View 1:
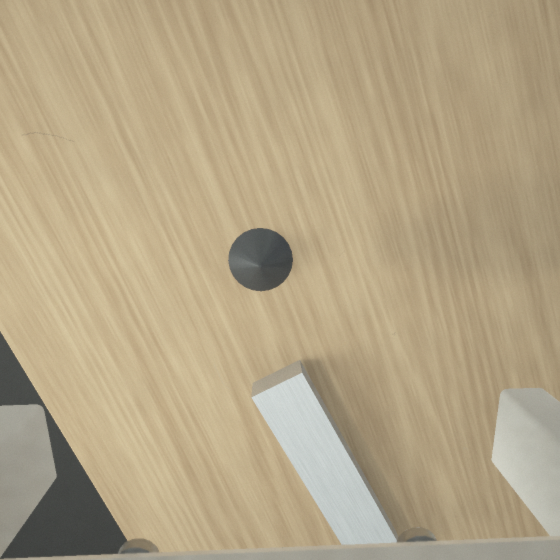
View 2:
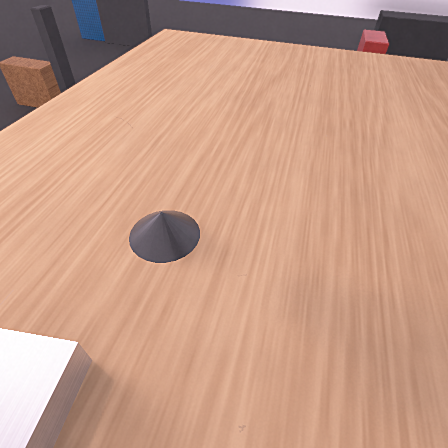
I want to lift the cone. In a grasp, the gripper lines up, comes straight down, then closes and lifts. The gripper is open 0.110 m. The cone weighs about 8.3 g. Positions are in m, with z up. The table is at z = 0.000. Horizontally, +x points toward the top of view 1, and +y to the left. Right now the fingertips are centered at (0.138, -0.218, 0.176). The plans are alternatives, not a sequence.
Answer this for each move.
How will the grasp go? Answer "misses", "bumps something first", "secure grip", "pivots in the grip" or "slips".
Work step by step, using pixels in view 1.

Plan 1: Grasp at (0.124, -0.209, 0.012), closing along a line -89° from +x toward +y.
Open fingertips: (172, 298) and (341, 293)
Their height above the table: 0.012 m
Way in: clear.
Between the pads: nothing. They close 0.003 m short of it.
Answer: misses

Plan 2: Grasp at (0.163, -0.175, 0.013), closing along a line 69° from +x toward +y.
Open fingertips: (114, 204) and (284, 267)
Their height above the table: 0.013 m
Way in: clear.
The fingers overlap it by 0.005 m from their tips.
They meet a corner or a slope.
That's too steep for friction to hold.
Answer: slips
